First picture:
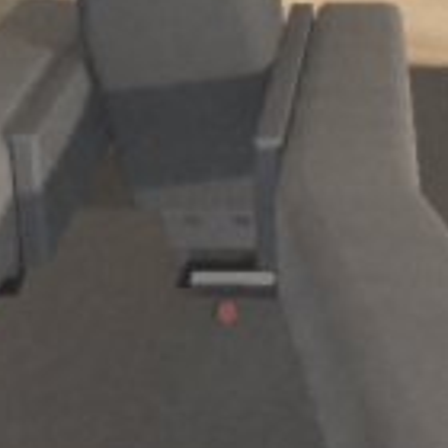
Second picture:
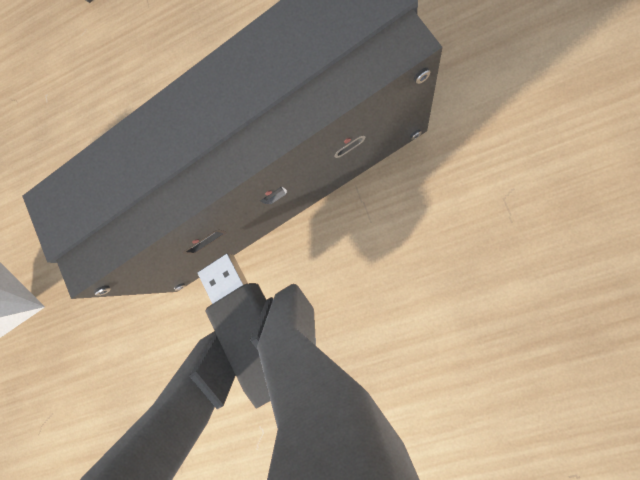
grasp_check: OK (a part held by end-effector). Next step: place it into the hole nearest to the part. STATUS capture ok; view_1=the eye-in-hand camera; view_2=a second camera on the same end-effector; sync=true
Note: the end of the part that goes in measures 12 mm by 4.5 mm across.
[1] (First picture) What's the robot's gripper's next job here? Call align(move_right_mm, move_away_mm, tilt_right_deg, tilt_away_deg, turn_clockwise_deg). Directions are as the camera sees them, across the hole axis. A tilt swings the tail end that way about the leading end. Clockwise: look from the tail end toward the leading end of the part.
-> align(0.0, 0.0, 0, 0, 0)

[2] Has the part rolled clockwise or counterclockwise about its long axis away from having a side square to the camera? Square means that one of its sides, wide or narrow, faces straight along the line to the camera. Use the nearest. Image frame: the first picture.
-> Clockwise
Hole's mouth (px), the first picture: (233, 266)
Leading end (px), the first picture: (226, 229)
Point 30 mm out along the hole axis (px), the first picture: (202, 108)
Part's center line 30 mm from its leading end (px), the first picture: (192, 58)
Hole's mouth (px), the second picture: (205, 242)
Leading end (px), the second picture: (215, 263)
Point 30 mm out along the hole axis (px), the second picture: (245, 324)
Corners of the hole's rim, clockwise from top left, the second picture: (185, 251), (216, 231), (224, 233), (194, 252)
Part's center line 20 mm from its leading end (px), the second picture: (242, 318)
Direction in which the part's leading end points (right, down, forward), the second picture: [-0.49, -0.84, 0.21]
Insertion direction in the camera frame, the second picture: [-0.49, -0.85, 0.21]
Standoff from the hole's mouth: 7.9 mm
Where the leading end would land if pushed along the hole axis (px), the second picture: (205, 242)
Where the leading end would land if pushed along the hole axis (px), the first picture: (233, 266)
